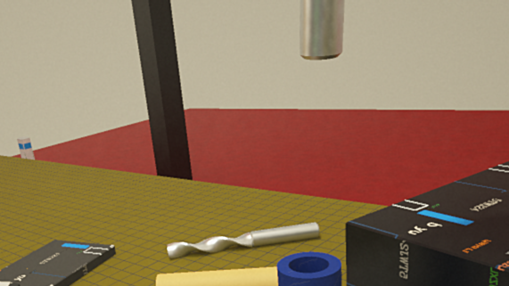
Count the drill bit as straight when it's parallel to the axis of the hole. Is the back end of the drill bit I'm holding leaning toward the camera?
Yes.
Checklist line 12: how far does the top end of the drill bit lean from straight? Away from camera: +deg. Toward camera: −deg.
-5°
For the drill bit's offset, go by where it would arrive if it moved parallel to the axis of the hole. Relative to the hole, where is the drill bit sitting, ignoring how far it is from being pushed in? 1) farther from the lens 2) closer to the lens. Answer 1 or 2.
1
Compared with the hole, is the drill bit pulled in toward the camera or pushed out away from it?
Pushed out
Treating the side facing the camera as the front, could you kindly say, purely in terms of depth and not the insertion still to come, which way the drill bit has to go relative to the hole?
Toward the front
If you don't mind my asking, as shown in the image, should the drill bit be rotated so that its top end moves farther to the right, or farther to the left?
Its top end should move 3° farther to the left.
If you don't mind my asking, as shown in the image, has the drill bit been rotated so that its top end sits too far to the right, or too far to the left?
Its top end sits 3° too far to the right.
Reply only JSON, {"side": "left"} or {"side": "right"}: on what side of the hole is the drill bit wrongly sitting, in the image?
{"side": "right"}
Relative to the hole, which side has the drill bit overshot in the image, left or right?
Right
